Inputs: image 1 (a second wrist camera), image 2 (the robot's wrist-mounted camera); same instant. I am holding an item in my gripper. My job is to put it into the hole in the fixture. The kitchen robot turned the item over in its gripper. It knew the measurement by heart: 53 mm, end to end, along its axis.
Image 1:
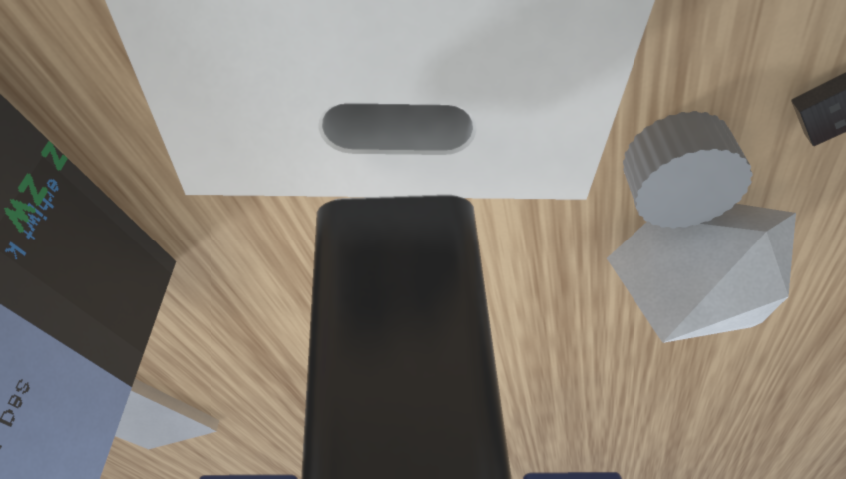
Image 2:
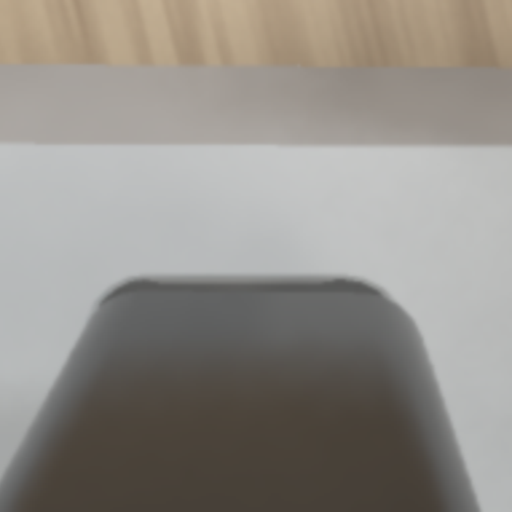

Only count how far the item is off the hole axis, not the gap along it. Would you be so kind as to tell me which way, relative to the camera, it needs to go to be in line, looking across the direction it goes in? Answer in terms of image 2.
Away from the camera

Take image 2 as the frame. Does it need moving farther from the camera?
Yes.

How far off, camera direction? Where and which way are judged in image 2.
4 mm too close to the camera.

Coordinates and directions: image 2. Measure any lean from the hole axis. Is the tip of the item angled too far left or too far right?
Too far right

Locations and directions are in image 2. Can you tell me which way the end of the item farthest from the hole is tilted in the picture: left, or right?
Left

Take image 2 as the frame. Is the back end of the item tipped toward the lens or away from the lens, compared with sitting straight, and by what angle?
Toward the lens, 7°
